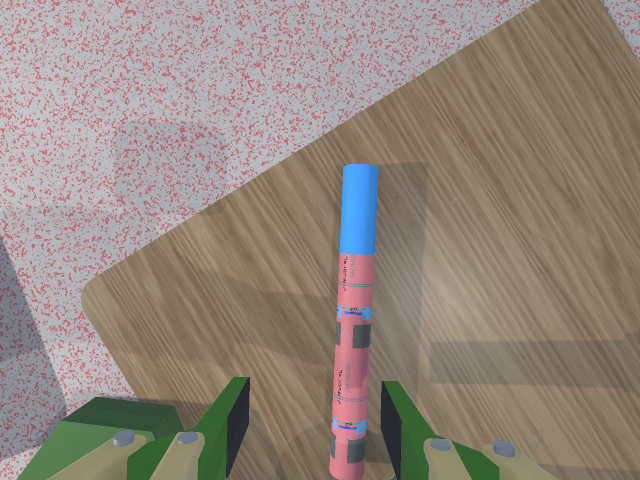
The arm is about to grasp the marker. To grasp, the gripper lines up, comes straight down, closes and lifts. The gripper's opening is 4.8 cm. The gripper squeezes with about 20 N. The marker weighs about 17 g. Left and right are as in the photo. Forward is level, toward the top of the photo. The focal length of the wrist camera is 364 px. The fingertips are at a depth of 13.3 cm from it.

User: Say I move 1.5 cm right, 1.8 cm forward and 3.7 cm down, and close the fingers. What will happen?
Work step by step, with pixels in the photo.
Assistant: Open fingertips: (296, 327) and (399, 330)
Their height above the table: 0.6 cm
Way in: clear.
The fingers overlap it by 1.0 cm from their tips.
Width at the pads: 1.5 cm
Once gripped, the pads press on it head-on.
Weight: about 17 g
Center of mass: (353, 317), 0.5 cm horizontally from the middle of where it's gripped
The pads can hold that.
Answer: It's held firmly, and lifts cleanly.

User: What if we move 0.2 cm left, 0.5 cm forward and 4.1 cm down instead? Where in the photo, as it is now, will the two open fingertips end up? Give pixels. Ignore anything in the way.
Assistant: (260, 353) and (361, 355)

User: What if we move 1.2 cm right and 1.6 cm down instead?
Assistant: (287, 383) and (404, 386)

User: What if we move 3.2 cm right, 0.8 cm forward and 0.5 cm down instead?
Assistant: (336, 373) and (462, 376)
